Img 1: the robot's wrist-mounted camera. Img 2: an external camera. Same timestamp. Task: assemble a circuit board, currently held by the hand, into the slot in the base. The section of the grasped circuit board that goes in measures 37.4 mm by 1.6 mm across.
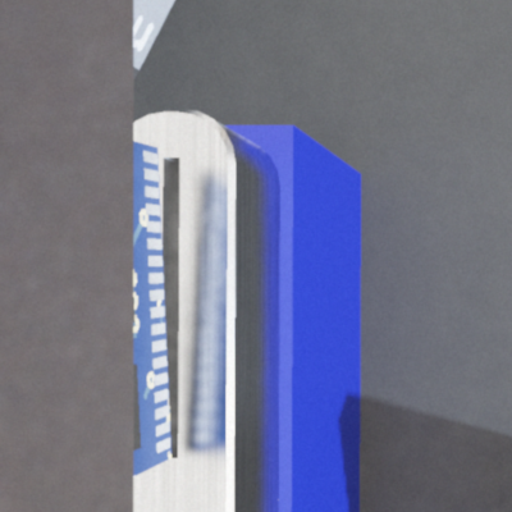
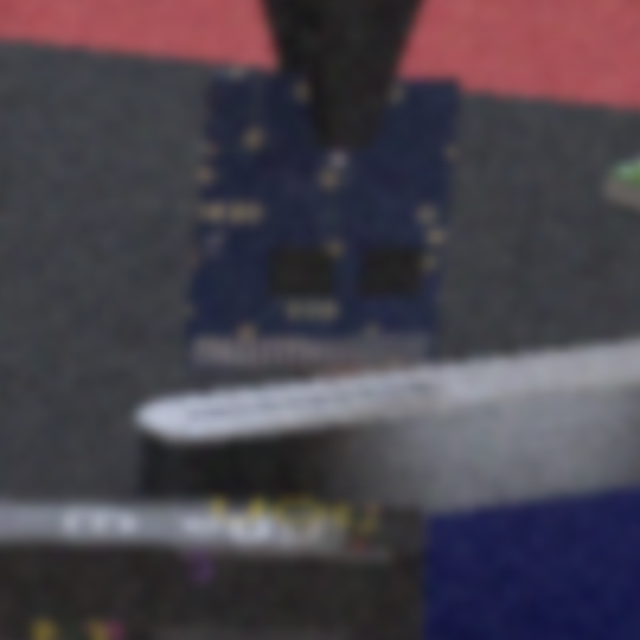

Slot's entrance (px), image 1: (170, 307)
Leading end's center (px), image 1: (158, 305)
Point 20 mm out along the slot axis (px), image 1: (75, 296)
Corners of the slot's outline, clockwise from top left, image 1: (163, 157), (179, 157), (178, 458), (161, 458)
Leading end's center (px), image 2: (310, 364)
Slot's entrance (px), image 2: (312, 400)
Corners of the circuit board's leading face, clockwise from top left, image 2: (183, 364), (428, 361), (433, 364), (188, 367)
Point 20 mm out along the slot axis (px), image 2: (314, 263)
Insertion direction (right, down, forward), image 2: [-0.05, 0.94, 0.34]
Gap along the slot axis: 5.0 mm
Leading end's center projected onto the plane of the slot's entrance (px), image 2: (309, 398)
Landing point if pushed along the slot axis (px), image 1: (178, 307)
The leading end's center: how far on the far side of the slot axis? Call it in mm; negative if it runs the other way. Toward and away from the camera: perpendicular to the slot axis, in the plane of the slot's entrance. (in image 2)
0.9
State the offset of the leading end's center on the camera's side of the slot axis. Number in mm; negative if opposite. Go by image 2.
-0.9
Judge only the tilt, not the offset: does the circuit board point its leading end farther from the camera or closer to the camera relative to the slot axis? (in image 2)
Closer
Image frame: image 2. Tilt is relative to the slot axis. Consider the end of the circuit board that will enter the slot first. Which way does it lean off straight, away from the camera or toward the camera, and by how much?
Toward the camera, 5.3°
